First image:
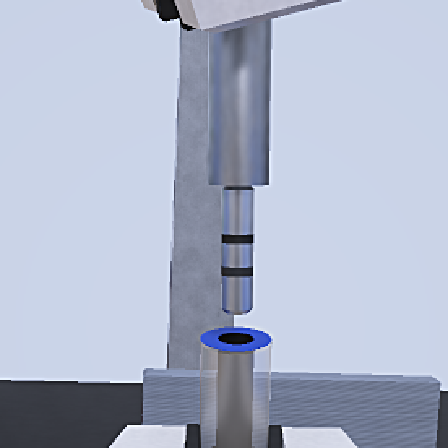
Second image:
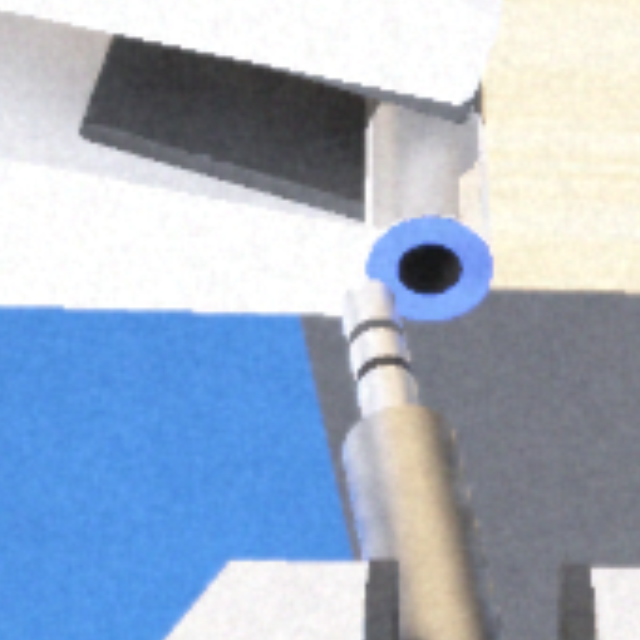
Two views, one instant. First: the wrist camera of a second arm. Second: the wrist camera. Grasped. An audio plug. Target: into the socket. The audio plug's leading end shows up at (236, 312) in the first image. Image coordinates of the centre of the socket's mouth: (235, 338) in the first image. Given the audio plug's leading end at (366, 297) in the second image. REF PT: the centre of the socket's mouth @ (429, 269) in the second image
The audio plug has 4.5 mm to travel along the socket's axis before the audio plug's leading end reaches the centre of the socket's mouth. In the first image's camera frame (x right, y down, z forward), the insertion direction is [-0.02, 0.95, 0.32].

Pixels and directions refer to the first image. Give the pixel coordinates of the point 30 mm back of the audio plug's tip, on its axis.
(239, 30)
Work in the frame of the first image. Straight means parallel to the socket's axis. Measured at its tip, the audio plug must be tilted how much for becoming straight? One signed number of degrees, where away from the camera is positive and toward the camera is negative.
+8°
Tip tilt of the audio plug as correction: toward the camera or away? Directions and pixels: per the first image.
As correction, the tip should be tilted 8° away from the camera.
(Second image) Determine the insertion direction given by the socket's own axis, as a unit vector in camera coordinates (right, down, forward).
[-0.03, -0.62, 0.79]
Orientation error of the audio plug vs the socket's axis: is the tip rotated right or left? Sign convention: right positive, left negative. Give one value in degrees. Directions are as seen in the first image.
1
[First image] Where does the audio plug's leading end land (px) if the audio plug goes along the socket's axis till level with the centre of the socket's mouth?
(236, 351)
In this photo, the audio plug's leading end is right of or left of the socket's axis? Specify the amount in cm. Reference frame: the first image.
0.0 cm
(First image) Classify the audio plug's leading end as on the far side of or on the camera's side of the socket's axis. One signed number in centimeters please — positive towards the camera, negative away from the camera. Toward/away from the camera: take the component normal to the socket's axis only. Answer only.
0.4
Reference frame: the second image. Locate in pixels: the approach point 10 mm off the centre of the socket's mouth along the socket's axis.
(431, 366)
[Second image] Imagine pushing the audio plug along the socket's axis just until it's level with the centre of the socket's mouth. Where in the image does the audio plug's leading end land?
(366, 254)
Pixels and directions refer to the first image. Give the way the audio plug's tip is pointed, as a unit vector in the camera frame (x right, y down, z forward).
[-0.01, 0.98, 0.18]
